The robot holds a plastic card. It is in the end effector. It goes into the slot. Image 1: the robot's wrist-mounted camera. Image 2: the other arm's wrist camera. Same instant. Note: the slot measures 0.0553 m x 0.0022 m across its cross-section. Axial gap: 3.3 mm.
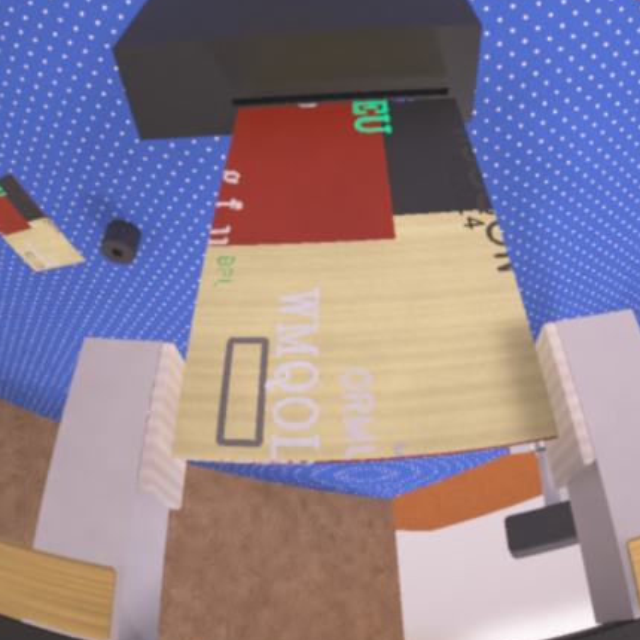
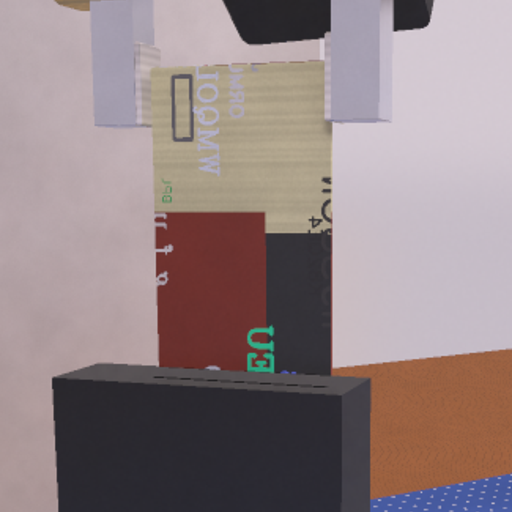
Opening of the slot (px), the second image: (238, 381)
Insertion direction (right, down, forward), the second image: [0.00, 0.98, 0.20]
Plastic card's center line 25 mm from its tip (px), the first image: (350, 169)

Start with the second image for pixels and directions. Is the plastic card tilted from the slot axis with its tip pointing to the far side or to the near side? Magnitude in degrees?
Near side, 1°
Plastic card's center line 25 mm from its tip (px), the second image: (242, 285)
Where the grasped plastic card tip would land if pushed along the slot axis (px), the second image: (243, 382)
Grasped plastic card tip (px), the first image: (347, 103)
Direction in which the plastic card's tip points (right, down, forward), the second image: [0.00, 0.98, 0.19]

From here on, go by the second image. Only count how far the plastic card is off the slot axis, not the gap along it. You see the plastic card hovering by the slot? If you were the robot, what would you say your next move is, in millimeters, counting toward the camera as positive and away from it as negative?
-1 mm

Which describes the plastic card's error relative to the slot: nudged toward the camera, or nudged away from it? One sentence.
It's nudged toward the camera.
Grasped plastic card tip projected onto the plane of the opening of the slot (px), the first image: (346, 96)

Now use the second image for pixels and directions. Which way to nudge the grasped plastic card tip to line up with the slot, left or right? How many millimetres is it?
Left, 1 mm

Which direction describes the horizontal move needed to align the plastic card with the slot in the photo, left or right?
Left
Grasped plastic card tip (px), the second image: (243, 371)
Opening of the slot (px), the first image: (340, 96)
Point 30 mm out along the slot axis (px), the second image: (236, 279)
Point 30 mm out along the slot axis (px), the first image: (343, 175)

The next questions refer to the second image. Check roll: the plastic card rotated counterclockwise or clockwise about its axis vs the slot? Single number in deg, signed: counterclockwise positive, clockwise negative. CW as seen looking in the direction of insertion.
0

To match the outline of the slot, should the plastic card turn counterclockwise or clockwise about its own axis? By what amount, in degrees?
0°
